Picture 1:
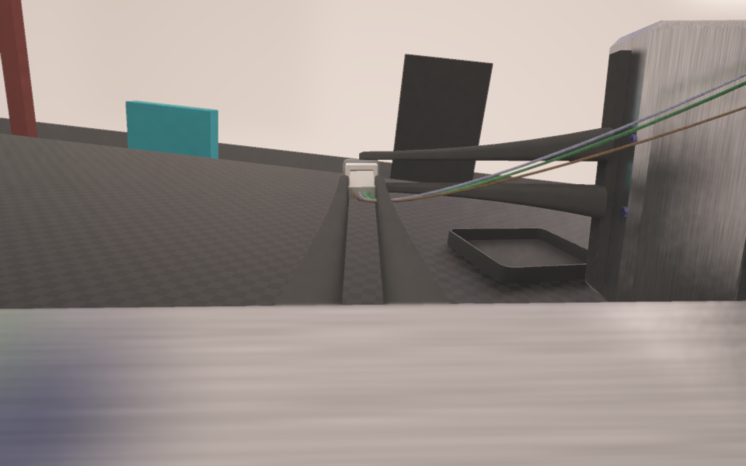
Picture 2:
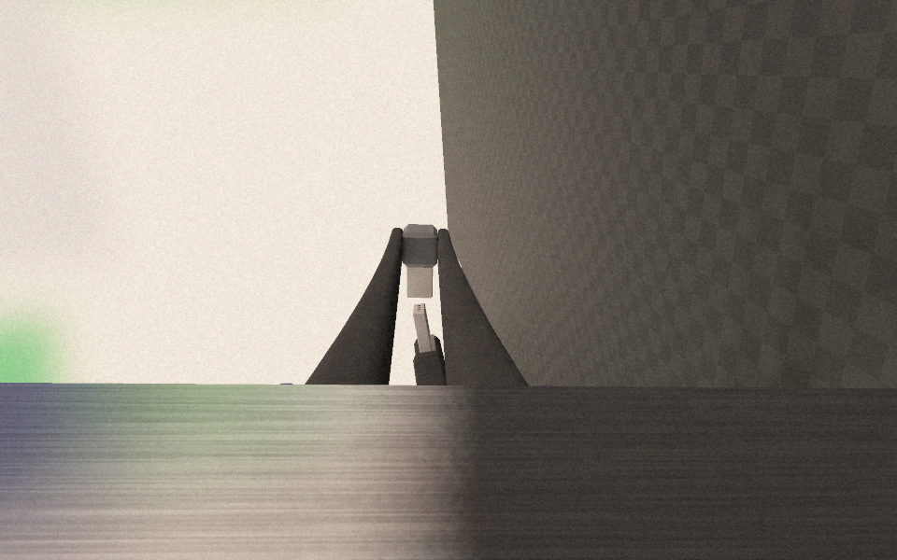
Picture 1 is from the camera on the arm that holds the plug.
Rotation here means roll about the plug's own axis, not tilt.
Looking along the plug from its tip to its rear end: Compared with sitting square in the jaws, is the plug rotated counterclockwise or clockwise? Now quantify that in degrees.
0°
